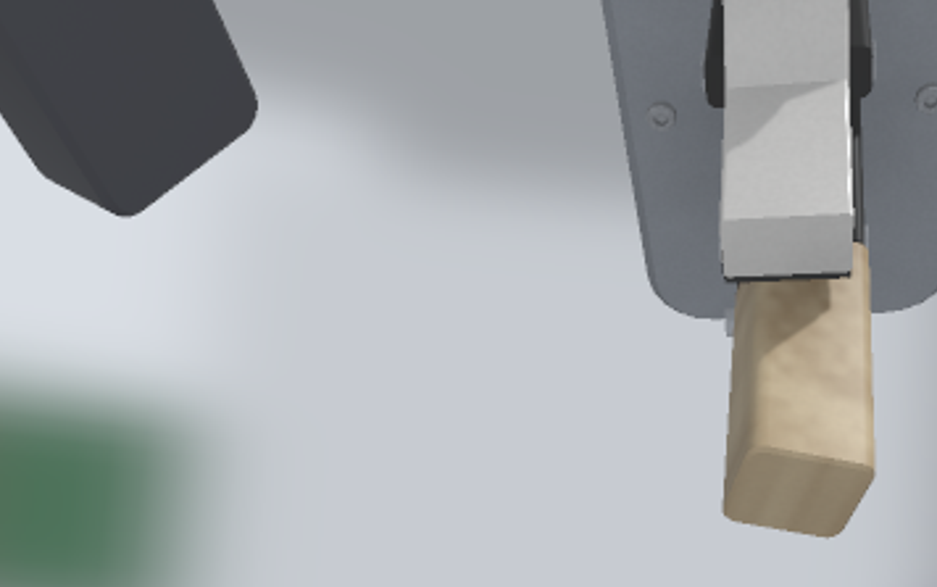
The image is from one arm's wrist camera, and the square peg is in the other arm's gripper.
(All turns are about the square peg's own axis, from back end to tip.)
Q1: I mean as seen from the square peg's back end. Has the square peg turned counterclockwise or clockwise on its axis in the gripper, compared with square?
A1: Counterclockwise
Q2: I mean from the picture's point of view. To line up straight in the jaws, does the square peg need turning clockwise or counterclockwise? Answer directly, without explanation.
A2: Counterclockwise
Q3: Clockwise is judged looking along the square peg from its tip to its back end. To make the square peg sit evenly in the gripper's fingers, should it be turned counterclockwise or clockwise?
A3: Counterclockwise
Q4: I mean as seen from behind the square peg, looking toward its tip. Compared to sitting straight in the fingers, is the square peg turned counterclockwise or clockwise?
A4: Counterclockwise
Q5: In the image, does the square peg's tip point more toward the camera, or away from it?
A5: Toward
